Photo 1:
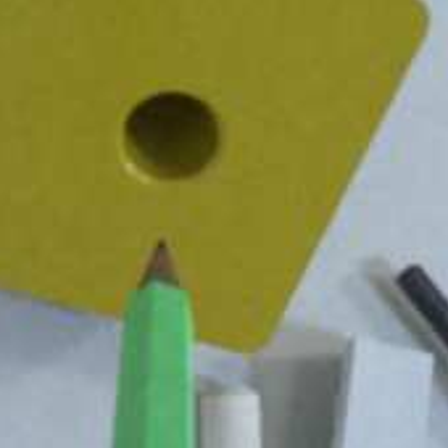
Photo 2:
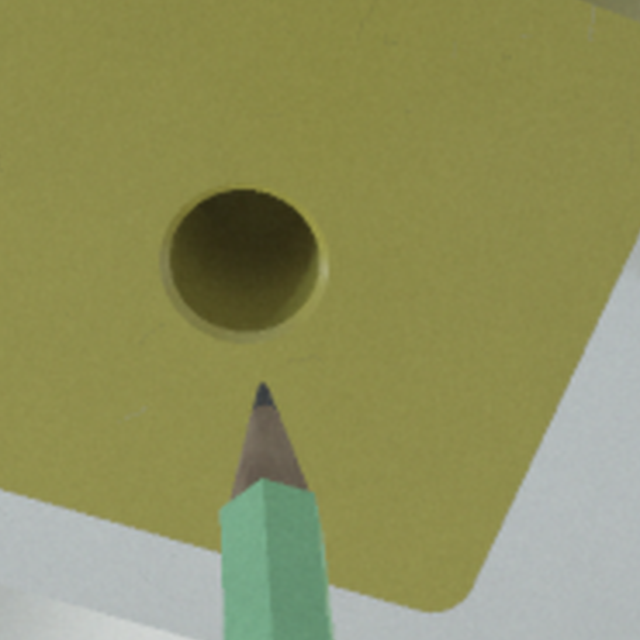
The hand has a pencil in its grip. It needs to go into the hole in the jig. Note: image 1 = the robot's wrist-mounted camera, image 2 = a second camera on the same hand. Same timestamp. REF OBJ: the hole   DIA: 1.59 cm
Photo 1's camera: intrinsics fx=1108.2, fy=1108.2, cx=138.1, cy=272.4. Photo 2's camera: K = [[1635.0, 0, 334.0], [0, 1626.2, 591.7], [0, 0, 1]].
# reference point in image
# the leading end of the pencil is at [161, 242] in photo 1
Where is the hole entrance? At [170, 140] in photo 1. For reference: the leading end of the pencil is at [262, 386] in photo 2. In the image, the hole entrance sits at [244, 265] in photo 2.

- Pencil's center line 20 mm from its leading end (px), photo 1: [159, 309]
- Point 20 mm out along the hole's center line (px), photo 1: [176, 198]
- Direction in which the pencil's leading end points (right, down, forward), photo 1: [0.04, -0.44, 0.90]
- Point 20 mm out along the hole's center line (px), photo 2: [238, 342]
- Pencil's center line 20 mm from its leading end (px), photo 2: [272, 519]
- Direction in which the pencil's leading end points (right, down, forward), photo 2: [-0.07, -0.62, 0.78]
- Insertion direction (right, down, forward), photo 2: [-0.02, -0.53, 0.85]
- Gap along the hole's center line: 0.031 m
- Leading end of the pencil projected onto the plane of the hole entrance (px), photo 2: [268, 259]
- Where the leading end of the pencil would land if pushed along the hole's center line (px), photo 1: [154, 143]

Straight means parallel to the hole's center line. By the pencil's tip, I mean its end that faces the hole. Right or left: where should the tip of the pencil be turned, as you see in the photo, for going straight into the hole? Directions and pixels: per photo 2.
right

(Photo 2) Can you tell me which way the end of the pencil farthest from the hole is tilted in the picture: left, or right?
Right

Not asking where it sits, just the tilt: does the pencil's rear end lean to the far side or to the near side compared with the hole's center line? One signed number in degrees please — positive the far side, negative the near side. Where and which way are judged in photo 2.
+6

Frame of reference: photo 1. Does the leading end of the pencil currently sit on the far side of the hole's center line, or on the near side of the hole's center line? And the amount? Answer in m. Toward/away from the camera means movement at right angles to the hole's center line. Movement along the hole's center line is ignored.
0.000 m
